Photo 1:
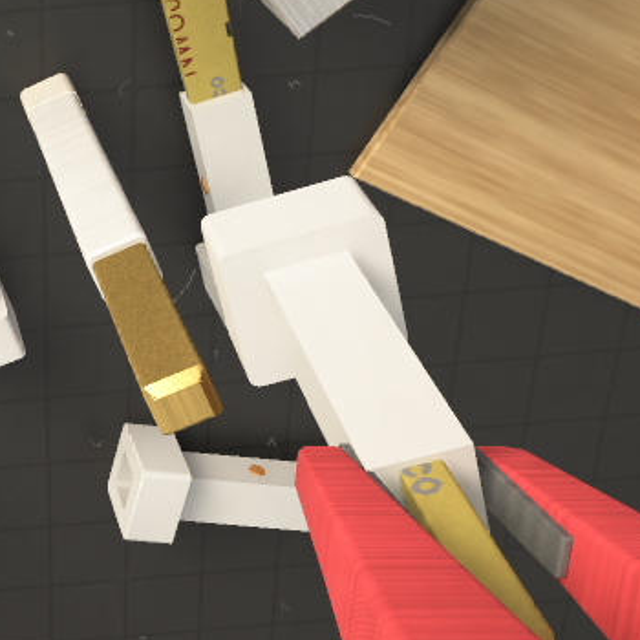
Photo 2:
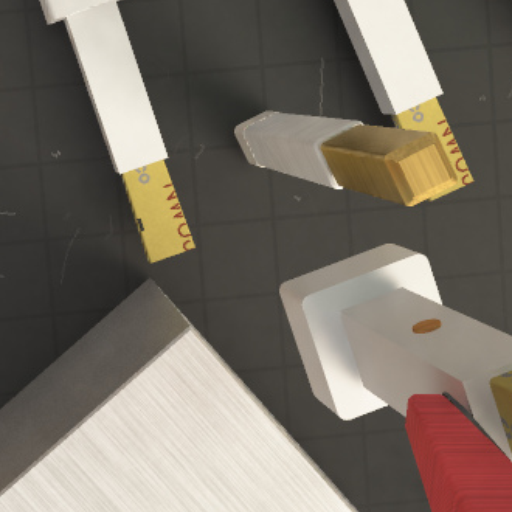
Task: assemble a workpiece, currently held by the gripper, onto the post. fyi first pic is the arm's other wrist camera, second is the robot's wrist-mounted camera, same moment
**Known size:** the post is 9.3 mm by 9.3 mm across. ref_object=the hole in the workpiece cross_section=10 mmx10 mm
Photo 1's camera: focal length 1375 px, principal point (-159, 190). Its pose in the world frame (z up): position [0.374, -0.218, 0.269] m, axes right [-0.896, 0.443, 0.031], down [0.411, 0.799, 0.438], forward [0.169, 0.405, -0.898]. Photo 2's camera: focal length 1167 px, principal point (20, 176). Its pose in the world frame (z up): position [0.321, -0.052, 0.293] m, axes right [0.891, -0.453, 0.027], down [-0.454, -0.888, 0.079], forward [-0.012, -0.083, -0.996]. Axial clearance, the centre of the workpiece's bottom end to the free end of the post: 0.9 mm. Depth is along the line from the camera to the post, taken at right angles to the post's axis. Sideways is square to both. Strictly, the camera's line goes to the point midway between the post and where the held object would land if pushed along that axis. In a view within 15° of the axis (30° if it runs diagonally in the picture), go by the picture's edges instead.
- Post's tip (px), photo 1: (185, 407)
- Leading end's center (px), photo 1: (290, 259)
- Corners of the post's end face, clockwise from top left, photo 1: (153, 398), (200, 378), (217, 415), (170, 435)
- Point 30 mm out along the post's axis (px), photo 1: (249, 552)
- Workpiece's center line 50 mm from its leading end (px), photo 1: (426, 501)
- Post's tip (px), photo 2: (424, 170)
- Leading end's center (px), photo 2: (355, 321)
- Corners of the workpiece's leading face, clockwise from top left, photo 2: (276, 284), (394, 240), (432, 357), (315, 401)
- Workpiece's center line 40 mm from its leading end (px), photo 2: (474, 389)
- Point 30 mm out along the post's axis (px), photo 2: (509, 187)
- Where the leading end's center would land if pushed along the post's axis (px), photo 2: (353, 320)
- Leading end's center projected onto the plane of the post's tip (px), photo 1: (288, 256)

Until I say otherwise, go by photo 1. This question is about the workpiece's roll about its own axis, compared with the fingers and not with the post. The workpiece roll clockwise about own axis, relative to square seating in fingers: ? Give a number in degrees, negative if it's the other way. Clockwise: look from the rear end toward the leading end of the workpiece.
-20

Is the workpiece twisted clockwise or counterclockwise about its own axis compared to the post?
Clockwise

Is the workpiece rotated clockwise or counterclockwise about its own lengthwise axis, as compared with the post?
Clockwise

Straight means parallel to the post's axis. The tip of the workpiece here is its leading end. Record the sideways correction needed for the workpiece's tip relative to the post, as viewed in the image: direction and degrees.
Left, 3°

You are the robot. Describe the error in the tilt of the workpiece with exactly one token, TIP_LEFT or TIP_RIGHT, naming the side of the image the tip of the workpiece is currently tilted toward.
TIP_RIGHT

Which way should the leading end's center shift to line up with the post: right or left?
Left

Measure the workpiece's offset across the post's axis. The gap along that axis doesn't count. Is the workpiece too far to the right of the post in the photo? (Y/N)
Y

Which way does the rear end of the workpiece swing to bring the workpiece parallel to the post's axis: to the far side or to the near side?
Far side

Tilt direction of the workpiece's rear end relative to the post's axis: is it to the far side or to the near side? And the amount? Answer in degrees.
Near side, 2°

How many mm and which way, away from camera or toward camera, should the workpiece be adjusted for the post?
14.8 mm away from the camera.

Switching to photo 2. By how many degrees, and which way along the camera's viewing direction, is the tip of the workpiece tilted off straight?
3° toward the camera

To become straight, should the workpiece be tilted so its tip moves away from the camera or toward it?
It should be tilted so its tip moves away from the camera.
